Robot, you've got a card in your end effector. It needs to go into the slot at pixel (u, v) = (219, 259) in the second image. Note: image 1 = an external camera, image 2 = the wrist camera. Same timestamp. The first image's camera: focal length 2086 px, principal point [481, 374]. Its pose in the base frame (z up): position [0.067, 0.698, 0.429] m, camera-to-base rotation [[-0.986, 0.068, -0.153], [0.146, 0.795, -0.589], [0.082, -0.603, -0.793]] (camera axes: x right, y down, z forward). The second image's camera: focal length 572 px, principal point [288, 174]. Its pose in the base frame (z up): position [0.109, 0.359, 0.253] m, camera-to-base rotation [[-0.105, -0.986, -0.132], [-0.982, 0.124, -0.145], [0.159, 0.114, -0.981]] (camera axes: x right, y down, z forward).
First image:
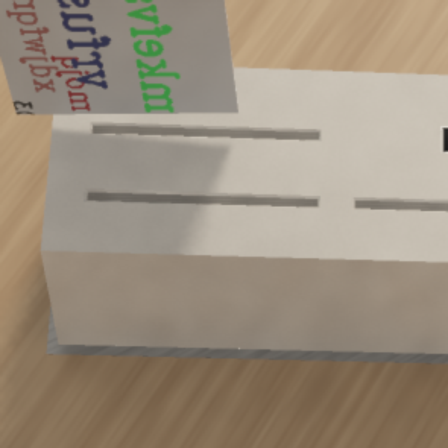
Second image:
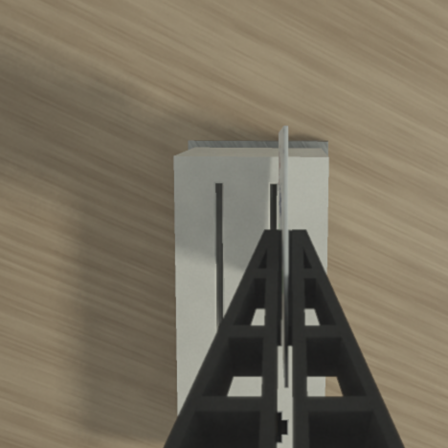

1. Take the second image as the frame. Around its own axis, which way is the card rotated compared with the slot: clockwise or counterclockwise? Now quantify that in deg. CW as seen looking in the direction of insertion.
0°
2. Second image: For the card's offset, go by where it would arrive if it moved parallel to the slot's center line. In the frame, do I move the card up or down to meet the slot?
down
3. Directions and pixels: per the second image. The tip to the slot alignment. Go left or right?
left
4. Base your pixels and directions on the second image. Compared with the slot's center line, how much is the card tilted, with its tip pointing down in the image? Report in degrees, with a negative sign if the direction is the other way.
3
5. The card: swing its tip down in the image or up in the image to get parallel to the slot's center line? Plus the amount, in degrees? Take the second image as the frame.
up, 3°
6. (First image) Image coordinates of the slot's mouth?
[202, 198]
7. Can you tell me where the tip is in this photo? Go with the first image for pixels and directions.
[127, 112]
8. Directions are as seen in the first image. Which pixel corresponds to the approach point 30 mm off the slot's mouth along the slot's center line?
[198, 127]
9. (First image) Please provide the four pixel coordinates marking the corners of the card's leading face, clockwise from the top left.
[22, 112], [232, 110], [232, 113], [22, 115]
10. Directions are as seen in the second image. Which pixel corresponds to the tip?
[279, 209]
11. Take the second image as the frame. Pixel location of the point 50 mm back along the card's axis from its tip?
[282, 231]
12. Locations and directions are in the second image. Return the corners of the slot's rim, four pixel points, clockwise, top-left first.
[215, 183], [222, 183], [223, 332], [216, 332]
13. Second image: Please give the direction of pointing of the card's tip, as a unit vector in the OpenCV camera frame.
[-0.03, -0.06, 1.00]
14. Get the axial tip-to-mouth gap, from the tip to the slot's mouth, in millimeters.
3.4 mm
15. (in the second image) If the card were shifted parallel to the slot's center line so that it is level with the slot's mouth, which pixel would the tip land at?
[280, 208]
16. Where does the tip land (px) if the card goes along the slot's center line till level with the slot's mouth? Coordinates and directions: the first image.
[128, 120]
